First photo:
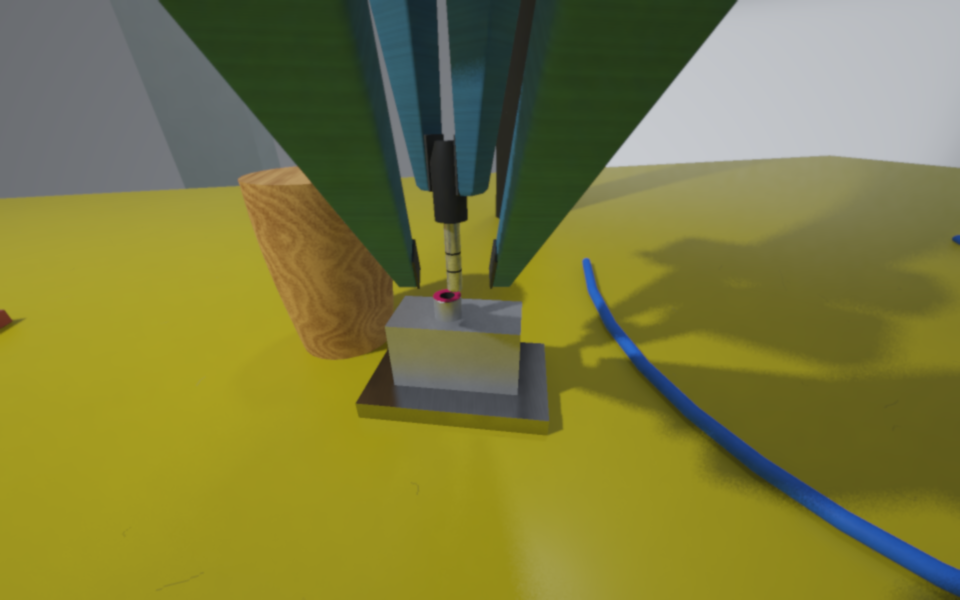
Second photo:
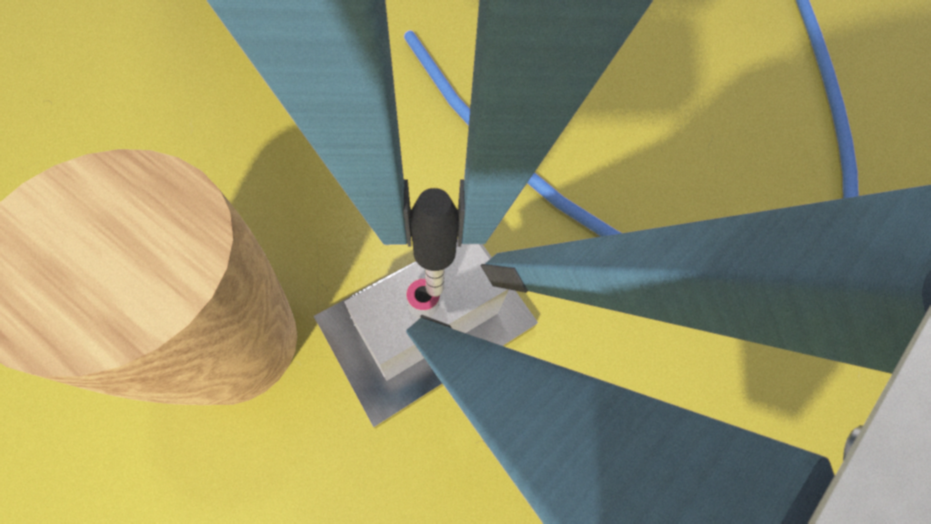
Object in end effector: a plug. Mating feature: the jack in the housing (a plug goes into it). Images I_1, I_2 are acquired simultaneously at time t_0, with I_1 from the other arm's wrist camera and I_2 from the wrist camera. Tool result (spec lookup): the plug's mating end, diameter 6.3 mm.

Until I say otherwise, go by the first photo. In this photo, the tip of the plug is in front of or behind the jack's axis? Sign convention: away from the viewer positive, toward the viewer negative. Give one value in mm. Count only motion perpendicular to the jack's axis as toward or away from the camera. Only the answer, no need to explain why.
-2.3

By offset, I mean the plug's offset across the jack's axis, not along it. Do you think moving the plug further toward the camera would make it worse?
Yes

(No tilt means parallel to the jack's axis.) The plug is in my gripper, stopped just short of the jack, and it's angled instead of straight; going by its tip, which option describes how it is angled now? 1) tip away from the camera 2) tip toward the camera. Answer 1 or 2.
2

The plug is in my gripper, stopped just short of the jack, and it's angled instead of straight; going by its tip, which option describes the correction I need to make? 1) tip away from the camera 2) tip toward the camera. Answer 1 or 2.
1

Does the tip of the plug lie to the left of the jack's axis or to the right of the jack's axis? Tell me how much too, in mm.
3.6 mm right

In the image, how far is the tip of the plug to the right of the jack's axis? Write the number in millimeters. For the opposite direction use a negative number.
3.6

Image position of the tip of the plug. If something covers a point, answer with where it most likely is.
[455, 290]

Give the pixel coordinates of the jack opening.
[447, 295]

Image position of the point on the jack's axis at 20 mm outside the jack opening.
[444, 251]

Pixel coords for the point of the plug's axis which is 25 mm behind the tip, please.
[452, 232]

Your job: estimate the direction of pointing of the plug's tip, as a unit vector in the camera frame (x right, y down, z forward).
[0.02, 0.89, 0.45]

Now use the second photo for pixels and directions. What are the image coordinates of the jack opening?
[423, 294]

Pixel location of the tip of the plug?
[435, 288]

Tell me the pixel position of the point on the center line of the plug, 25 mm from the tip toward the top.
[434, 258]

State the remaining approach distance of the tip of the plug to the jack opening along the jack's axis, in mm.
3.5 mm

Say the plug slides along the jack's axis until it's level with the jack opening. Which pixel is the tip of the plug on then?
[434, 292]

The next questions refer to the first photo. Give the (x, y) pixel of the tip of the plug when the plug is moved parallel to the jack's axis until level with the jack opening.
[455, 297]

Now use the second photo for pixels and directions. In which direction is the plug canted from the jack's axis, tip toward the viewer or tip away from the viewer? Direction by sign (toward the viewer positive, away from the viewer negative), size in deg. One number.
1
